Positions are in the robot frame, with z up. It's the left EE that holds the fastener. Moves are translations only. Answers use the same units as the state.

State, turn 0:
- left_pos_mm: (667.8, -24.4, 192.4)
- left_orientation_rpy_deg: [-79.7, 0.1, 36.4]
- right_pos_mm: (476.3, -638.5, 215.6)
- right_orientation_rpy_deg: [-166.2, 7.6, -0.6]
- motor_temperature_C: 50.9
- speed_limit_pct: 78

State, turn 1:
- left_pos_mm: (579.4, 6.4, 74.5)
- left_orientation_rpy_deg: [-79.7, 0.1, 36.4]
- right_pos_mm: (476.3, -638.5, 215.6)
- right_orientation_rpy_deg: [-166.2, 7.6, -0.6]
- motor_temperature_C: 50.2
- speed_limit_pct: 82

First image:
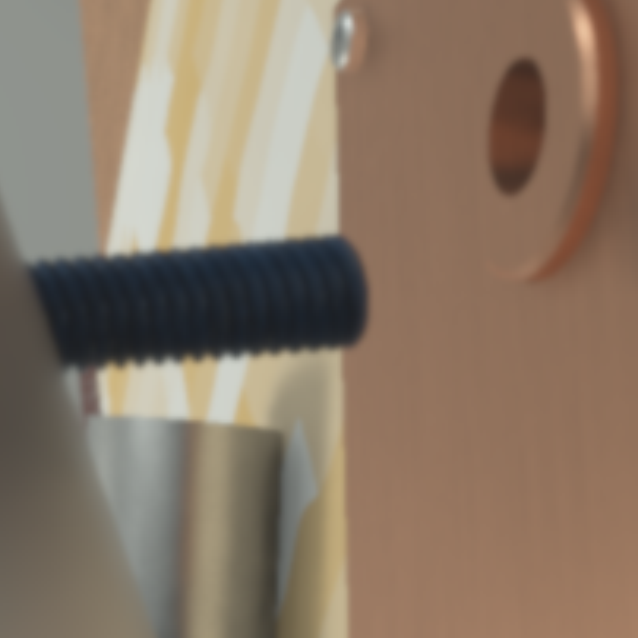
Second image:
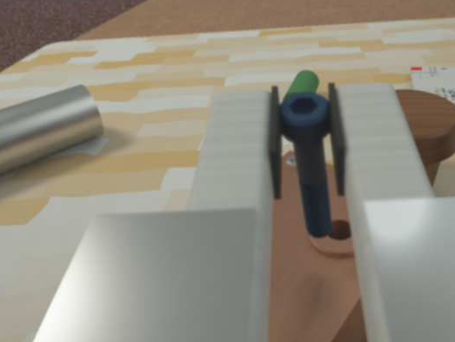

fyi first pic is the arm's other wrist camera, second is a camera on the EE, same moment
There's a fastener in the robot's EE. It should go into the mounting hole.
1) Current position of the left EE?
(579.4, 6.4, 74.5)
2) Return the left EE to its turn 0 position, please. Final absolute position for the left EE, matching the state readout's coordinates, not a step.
(667.8, -24.4, 192.4)
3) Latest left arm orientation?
[-79.7, 0.1, 36.4]
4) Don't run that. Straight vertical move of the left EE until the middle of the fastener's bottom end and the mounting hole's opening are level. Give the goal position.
(579.4, 6.4, 65.7)
